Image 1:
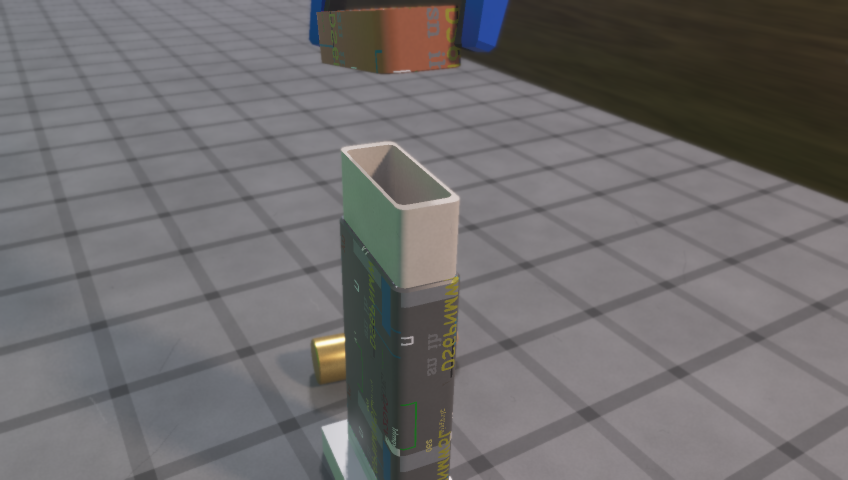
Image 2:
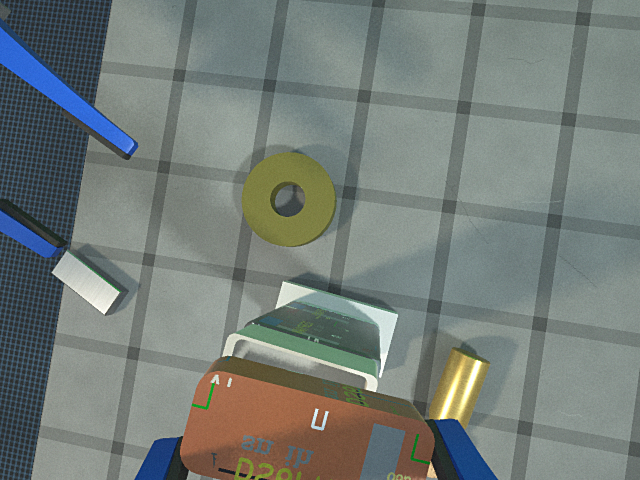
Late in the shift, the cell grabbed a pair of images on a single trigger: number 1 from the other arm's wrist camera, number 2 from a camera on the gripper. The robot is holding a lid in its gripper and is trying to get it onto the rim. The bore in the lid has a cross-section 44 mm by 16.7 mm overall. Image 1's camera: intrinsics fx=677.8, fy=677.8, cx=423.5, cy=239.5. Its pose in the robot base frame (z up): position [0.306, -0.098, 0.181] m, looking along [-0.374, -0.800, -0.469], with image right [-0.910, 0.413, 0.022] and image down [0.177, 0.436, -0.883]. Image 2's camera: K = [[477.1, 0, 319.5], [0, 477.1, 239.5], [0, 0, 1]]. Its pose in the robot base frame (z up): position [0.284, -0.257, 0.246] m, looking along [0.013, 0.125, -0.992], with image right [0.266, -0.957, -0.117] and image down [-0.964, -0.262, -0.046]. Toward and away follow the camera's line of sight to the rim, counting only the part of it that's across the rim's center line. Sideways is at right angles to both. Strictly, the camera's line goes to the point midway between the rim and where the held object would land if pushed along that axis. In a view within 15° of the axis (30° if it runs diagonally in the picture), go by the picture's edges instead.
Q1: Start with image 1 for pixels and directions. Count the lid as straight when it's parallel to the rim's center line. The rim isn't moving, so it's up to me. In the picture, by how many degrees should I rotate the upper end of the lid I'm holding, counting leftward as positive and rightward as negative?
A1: -4°
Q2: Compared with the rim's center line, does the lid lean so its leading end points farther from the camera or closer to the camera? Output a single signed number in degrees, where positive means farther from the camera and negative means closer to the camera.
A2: -9
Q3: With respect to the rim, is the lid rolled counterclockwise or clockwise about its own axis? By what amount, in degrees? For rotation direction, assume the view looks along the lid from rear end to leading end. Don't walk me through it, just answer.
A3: 1° counterclockwise
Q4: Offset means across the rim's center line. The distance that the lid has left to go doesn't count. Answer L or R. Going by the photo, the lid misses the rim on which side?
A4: L
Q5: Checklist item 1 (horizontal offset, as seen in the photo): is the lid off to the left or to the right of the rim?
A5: Left
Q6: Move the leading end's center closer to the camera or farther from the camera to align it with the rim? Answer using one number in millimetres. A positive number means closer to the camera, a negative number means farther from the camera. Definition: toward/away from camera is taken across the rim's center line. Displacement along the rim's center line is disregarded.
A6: +7.0
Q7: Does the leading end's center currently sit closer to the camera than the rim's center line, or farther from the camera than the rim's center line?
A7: Farther
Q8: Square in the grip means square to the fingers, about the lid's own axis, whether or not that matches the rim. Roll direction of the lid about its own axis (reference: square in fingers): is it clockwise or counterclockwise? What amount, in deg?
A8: 18° clockwise
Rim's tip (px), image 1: (395, 171)
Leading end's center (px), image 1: (385, 64)
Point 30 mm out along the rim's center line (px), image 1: (396, 50)
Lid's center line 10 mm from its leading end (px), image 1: (382, 21)
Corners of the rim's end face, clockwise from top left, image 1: (338, 147), (392, 140), (463, 200), (399, 211)
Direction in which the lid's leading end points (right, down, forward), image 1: [0.05, 0.94, 0.33]
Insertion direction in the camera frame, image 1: [-0.02, 0.88, 0.47]
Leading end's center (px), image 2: (307, 422)
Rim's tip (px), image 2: (295, 382)
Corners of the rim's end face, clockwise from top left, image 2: (229, 331), (379, 377), (363, 434), (213, 386)
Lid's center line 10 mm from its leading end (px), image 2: (308, 440)
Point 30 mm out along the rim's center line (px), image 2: (270, 417)
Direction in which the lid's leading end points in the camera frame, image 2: [-0.04, 0.01, 1.00]
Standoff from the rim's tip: 25.0 mm
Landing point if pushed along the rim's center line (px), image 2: (320, 391)
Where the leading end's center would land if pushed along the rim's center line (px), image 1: (385, 161)
